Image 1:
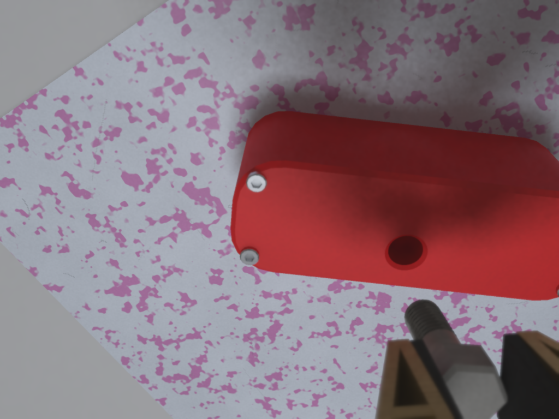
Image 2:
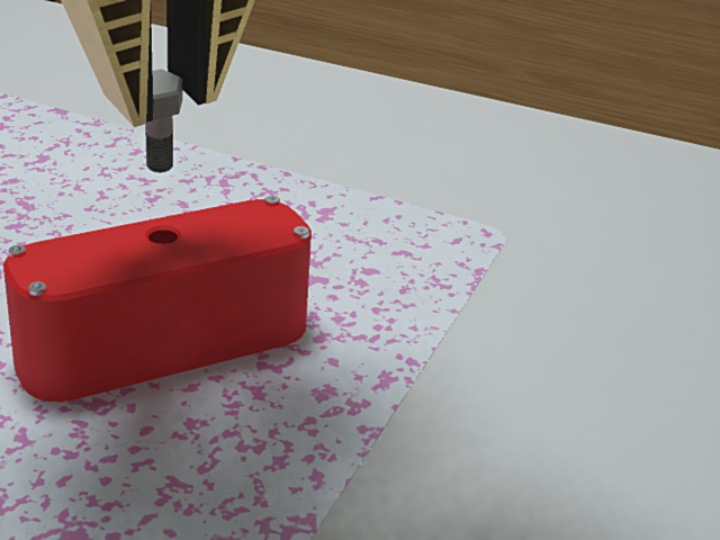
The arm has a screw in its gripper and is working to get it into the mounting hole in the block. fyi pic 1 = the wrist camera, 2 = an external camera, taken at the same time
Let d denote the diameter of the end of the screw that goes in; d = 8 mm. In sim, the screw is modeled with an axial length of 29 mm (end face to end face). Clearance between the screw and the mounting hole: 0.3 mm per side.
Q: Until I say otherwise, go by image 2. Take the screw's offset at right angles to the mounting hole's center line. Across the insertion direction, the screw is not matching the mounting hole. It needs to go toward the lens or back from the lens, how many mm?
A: Toward the lens, 1 mm.

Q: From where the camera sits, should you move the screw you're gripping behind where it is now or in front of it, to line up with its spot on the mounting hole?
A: In front

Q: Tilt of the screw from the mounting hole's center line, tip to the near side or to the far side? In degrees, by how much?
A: far side, 10.7°

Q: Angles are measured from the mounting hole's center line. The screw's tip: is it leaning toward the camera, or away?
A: away
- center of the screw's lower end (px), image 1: (421, 314)
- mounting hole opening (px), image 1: (406, 252)
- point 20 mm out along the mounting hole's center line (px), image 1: (420, 302)
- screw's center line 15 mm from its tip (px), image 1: (443, 353)
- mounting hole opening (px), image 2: (163, 234)
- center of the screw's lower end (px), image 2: (159, 165)
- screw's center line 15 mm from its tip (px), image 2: (159, 123)
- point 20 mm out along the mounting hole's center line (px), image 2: (161, 175)
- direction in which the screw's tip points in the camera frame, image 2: [-0.10, 0.72, 0.69]
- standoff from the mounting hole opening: 23 mm
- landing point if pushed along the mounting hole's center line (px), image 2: (161, 232)
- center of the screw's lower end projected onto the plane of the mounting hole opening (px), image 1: (405, 256)
